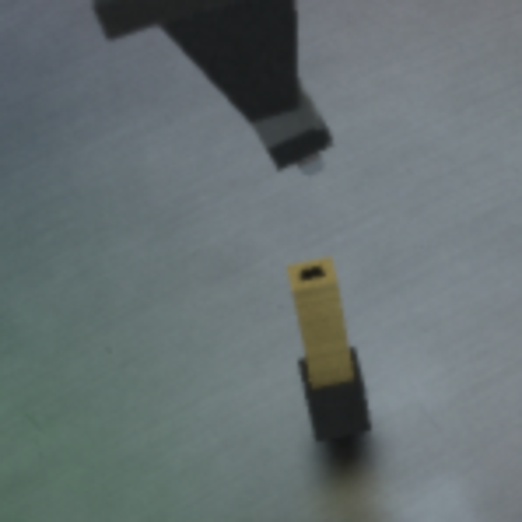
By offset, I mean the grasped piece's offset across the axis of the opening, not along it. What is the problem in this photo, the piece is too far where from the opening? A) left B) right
B
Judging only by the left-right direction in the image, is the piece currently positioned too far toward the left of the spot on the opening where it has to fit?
No
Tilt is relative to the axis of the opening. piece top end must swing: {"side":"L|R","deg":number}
{"side":"R","deg":18}
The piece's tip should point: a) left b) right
a
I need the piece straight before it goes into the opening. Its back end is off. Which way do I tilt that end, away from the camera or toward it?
Toward the camera.
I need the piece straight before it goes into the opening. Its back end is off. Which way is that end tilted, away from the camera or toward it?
Away from the camera.
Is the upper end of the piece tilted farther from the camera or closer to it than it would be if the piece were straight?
farther
